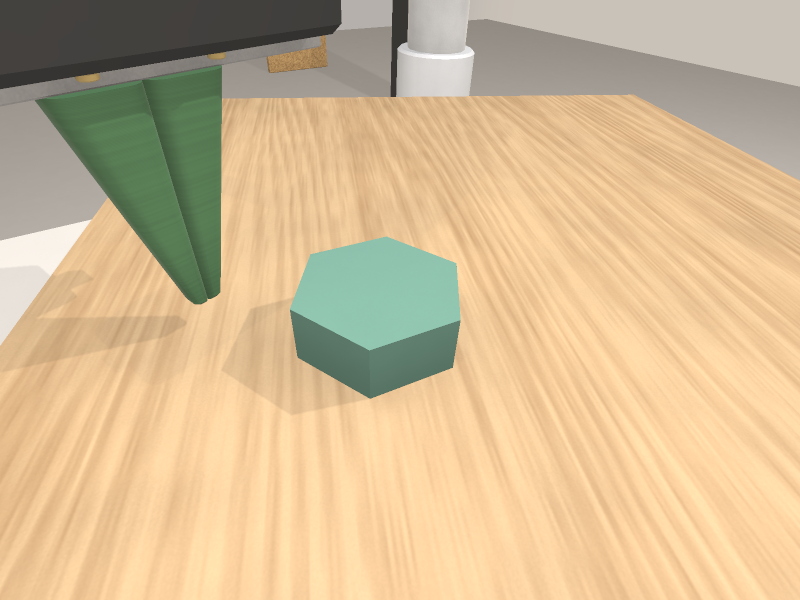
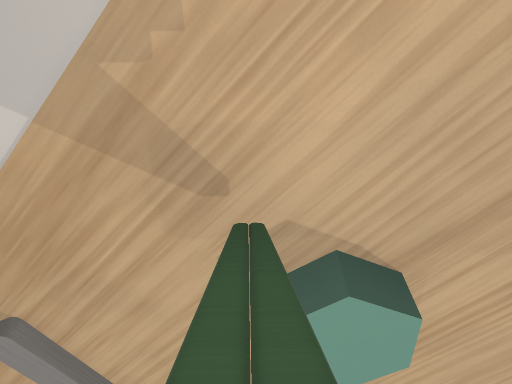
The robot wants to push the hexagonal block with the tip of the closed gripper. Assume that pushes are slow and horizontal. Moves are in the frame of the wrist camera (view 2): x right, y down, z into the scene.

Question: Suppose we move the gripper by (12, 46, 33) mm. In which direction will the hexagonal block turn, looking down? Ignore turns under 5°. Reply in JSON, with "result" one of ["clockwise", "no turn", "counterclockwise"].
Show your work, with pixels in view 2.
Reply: The push goes from (248, 230) to (278, 328).
In view 2, it goes mostly down.
The center of mass is at (338, 324).
The push's line passes left of the center of mass.
Pushing down, left of the center of mass, turns it counterclockwise.
Answer: {"result": "counterclockwise"}
